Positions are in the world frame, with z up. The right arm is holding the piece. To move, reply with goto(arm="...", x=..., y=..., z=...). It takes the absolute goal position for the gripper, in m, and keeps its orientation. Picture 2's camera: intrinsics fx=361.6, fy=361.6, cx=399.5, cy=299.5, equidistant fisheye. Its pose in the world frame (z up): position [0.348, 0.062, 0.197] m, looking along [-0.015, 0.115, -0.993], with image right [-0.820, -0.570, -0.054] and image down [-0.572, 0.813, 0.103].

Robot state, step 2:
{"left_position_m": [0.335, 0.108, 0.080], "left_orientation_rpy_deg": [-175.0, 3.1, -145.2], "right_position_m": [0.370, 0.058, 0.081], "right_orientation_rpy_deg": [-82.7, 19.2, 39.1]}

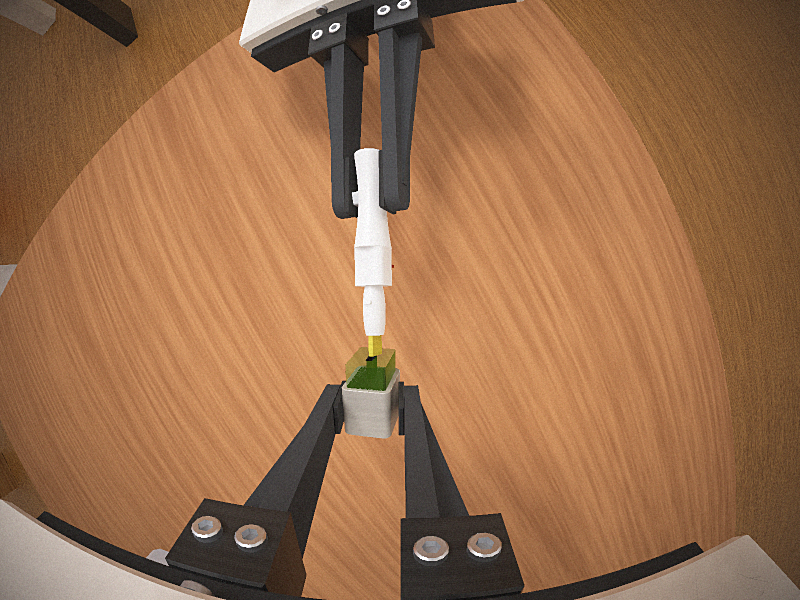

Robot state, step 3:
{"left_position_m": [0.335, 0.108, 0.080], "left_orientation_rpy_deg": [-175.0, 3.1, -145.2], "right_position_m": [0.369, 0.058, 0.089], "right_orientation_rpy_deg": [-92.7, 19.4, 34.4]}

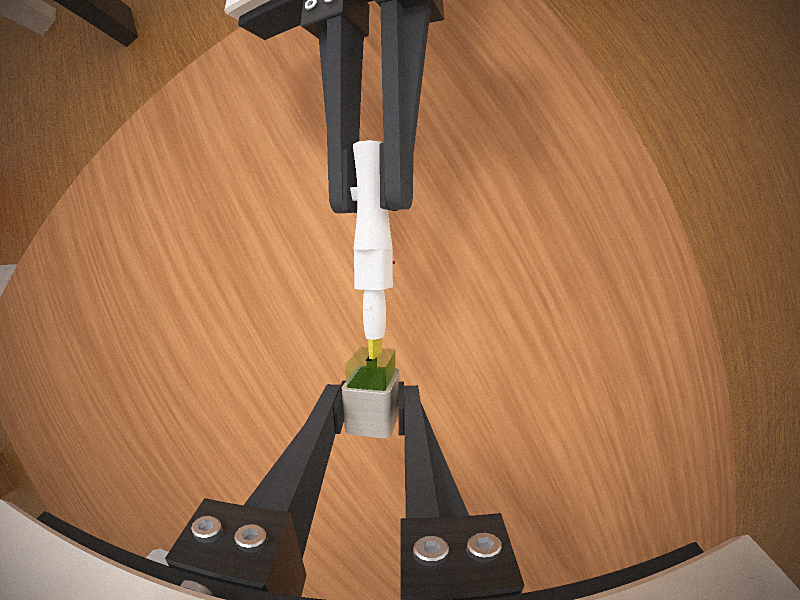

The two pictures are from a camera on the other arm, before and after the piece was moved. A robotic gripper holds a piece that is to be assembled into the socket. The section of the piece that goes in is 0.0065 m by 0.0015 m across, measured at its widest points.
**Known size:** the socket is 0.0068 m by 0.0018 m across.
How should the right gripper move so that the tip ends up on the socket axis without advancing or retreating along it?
goto(arm="right", x=0.370, y=0.059, z=0.089)
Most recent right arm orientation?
[-92.7, 19.4, 34.4]
